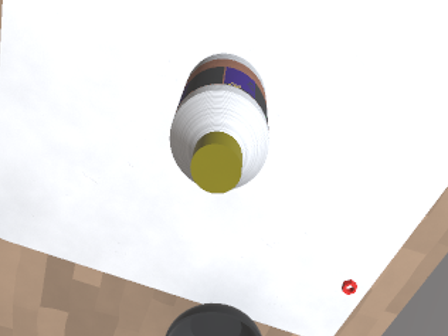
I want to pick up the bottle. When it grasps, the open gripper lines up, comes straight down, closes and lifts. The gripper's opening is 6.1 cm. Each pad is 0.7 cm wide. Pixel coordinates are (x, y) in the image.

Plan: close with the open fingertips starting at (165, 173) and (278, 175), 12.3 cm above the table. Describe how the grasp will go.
The fingers miss it, and close on air.
